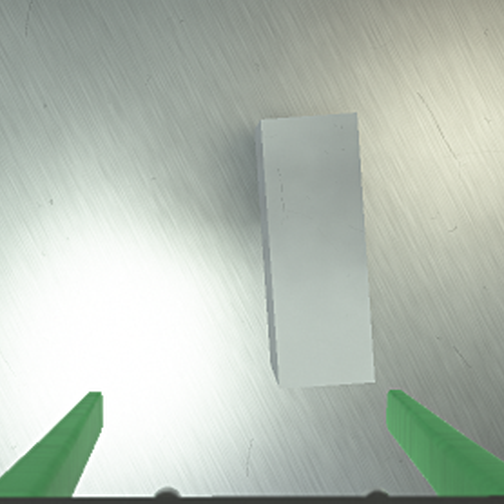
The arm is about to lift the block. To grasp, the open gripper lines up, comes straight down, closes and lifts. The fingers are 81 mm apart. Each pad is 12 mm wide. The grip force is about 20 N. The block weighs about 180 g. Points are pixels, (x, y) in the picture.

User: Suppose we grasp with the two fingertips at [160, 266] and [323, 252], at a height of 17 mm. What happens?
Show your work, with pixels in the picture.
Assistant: Way in: a finger hits the block at [338, 246].
Answer: A finger hits the block on the way in.
